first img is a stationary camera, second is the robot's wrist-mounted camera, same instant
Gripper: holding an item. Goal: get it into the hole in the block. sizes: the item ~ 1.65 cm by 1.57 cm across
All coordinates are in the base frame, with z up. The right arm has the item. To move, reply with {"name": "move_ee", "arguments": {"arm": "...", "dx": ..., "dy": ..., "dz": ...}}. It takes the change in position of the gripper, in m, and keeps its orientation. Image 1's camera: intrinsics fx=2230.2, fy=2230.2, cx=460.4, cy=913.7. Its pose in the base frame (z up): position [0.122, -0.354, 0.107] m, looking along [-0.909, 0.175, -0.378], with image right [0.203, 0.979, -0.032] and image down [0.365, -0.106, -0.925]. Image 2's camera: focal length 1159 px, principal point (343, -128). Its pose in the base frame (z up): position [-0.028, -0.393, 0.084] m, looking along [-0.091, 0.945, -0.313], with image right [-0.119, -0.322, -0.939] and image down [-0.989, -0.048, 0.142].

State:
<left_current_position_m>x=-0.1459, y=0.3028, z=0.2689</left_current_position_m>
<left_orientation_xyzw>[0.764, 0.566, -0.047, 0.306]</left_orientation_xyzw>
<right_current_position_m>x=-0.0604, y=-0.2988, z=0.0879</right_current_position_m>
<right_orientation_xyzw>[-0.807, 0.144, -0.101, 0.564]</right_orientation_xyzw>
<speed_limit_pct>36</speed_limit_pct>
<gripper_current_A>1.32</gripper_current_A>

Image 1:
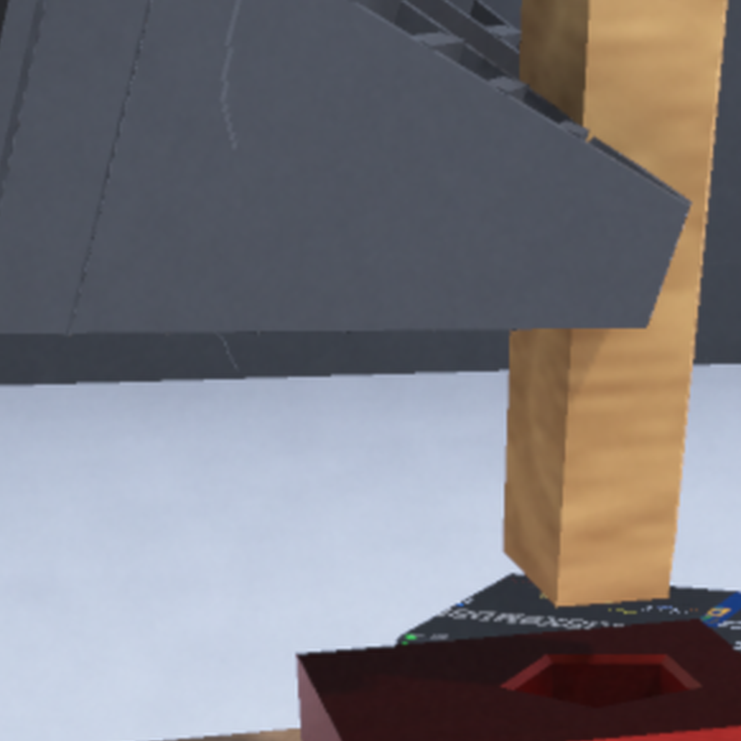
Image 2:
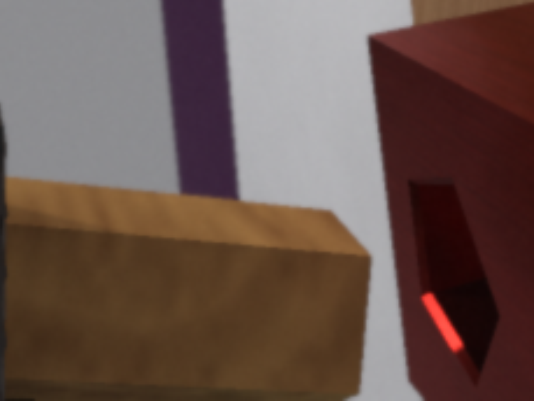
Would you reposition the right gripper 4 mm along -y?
{"name": "move_ee", "arguments": {"arm": "right", "dx": 0.0000, "dy": -0.0040, "dz": 0.0000}}
